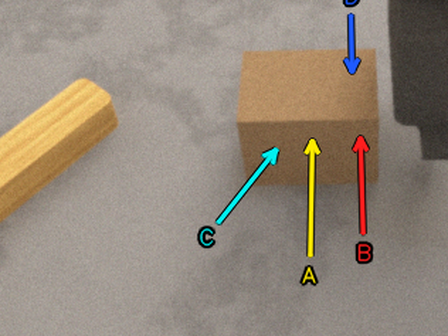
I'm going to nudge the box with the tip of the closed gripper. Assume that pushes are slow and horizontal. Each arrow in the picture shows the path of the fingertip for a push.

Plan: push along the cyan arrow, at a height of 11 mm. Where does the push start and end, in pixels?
From (218, 222) to (275, 150)

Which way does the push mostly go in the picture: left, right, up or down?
up

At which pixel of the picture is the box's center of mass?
(310, 117)

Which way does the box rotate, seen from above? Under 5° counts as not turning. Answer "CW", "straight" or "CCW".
CW
